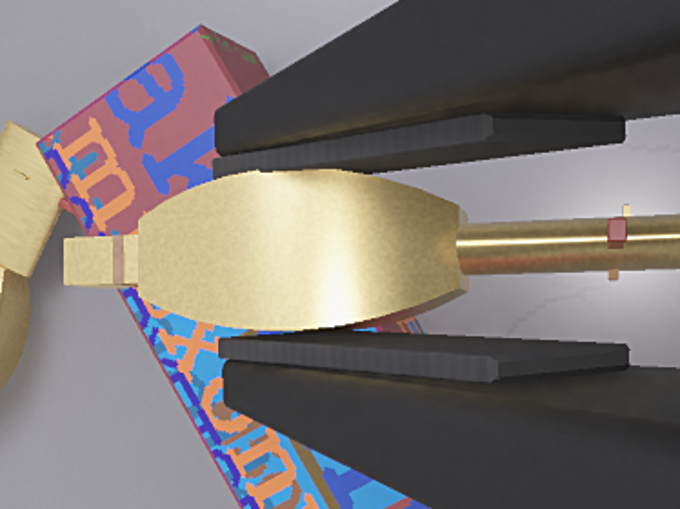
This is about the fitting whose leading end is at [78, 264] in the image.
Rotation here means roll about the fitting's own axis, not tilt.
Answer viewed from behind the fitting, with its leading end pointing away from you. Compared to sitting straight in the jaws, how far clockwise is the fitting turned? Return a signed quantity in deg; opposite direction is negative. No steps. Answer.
4
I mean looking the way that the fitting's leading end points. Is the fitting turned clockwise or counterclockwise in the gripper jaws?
Clockwise
